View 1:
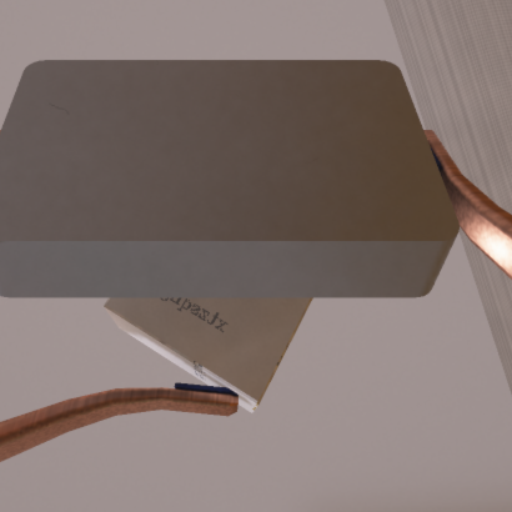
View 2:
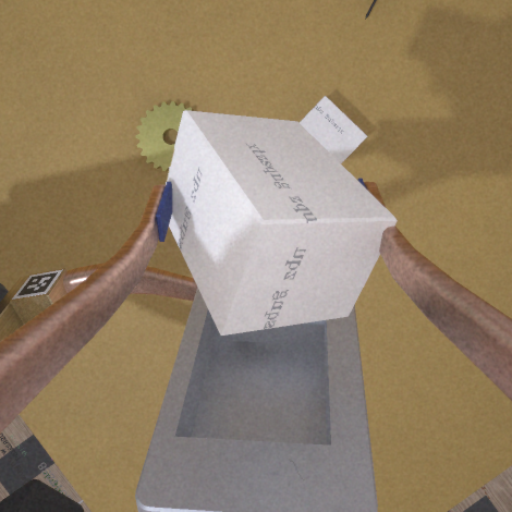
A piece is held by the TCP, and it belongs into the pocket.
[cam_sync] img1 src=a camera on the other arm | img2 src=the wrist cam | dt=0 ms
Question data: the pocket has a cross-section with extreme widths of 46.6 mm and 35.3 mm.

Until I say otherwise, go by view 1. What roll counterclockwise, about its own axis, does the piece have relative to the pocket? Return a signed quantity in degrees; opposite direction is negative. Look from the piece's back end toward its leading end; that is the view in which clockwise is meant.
31

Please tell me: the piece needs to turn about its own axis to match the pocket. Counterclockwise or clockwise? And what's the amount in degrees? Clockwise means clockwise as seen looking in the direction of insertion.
clockwise, 31 degrees

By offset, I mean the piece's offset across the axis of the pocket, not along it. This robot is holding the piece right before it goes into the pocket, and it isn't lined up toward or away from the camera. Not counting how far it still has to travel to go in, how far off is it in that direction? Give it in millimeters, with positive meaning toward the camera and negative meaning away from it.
+3 mm

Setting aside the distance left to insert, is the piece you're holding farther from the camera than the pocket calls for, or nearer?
Nearer

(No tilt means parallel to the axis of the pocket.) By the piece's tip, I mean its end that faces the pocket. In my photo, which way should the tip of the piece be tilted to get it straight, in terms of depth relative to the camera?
Away from the camera

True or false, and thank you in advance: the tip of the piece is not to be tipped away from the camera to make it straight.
False

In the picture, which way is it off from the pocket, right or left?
right

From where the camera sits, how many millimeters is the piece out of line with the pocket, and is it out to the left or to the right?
2 mm, to the right

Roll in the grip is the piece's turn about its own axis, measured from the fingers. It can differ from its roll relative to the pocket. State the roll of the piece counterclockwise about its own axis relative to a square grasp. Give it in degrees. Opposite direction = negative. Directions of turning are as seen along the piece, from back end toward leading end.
26

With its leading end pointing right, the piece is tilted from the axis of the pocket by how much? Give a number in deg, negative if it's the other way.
0
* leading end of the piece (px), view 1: (212, 294)
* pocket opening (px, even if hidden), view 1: (204, 202)
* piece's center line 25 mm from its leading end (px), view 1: (212, 316)
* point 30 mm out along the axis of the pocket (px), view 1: (205, 281)
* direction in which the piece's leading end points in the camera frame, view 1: [0.00, -0.48, -0.88]
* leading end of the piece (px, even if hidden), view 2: (248, 260)
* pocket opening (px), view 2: (261, 361)
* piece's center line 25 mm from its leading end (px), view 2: (279, 171)
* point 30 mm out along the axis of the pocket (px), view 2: (259, 269)
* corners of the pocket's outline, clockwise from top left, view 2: (210, 300), (325, 304), (331, 445), (174, 436)
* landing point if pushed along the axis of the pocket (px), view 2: (251, 355)
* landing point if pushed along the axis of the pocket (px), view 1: (212, 212)

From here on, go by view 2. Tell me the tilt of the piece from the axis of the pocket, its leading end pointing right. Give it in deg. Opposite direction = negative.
-18
